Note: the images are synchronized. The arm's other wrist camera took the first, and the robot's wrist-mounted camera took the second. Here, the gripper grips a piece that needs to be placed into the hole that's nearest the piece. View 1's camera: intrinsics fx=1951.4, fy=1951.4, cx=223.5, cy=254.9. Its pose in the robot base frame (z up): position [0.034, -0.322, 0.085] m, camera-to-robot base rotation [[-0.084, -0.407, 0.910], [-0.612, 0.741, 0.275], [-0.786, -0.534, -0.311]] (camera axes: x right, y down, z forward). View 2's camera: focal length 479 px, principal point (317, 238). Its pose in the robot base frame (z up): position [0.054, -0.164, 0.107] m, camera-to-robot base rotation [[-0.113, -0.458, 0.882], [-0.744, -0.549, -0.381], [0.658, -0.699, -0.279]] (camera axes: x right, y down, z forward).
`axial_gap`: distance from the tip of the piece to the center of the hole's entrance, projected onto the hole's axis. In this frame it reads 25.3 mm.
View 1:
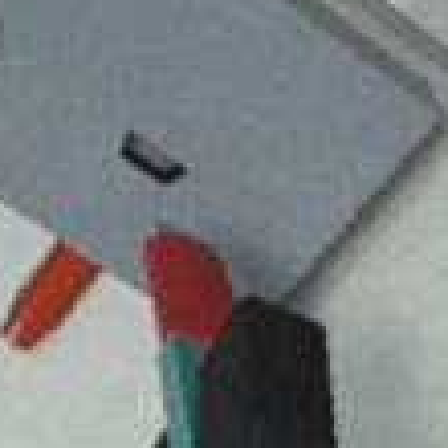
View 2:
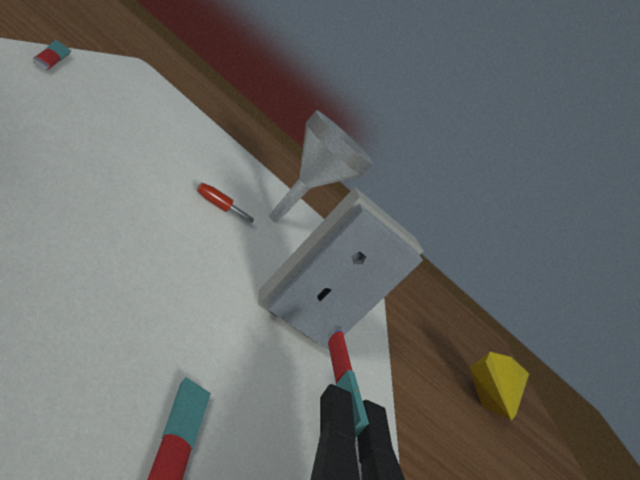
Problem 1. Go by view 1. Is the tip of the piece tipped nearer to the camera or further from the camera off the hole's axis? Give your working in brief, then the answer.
If it were straight, the piece would be seen about 26° from end-on
It's seen about 24° from end-on
Its tail end leans 26 - 24 = 2° nearer to the camera, so its tip points further from the camera
=> further
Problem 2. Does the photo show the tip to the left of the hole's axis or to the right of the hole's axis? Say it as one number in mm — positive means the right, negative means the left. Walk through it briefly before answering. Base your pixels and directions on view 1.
Tip at (179, 240), hole at (151, 160)
Gap along the axis ≈ 25.3 mm
Pushed straight in, it lands at (172, 140)
Its miss has a component of 22.2 px to the right
Scale that way ≈ 8.94 px/mm
Offset = 22.2 / 8.94 = 2.5 mm
=> 2.5
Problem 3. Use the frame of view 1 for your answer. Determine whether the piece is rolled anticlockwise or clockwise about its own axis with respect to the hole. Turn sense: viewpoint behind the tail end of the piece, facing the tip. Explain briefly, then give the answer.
Across its tip, its midline runs from (146, 225) to (211, 254)
Matched to the hole, that would run from (149, 220) to (208, 259)
So it's rolled about 10° anticlockwise
=> anticlockwise
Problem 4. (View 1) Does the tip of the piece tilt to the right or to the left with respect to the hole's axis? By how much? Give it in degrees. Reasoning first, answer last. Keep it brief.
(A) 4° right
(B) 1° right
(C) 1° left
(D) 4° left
Tip at (179, 240)
20 mm back along its center line: (200, 327)
If it were straight, that would be at (186, 337)
The difference has a component of 15.2 px to the right
At about 11.01 px/mm, that's 15.2 / 11.01 = 1.4 mm
Its tail end leans asin(1.4 / 20) = 4° that way, so its tip points to the left
=> D
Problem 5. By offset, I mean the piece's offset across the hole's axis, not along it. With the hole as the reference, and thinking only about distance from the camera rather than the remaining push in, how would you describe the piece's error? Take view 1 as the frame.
Closer to the camera than the target
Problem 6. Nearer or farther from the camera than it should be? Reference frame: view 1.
nearer
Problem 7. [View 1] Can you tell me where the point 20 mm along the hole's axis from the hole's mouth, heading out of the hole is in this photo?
(154, 239)
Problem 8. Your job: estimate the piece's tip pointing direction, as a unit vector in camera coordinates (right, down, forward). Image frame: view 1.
[-0.12, -0.40, 0.91]
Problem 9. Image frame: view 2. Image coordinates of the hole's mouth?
(323, 294)
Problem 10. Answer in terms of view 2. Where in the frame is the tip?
(333, 331)
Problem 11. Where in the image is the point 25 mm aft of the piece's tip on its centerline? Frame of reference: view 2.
(343, 374)
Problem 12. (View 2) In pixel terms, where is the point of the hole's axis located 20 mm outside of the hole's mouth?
(327, 318)
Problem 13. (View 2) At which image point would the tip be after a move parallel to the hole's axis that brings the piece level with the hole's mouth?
(328, 298)
